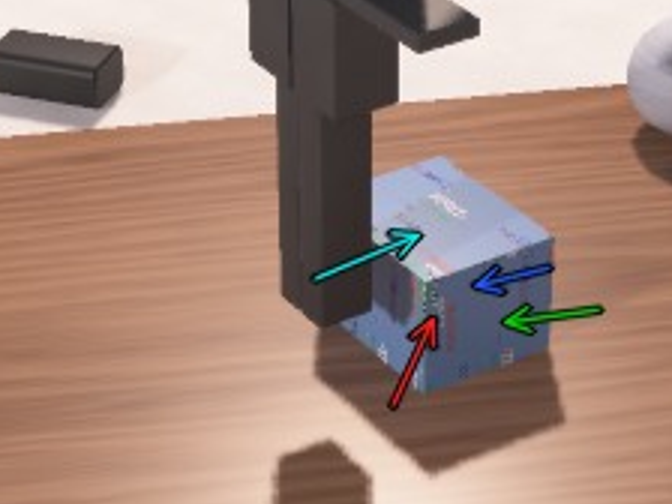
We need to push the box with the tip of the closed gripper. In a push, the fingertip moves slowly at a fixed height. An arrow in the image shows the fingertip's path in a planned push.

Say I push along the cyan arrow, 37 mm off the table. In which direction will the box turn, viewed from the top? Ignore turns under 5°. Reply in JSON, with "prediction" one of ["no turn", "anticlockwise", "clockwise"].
{"prediction": "no turn"}
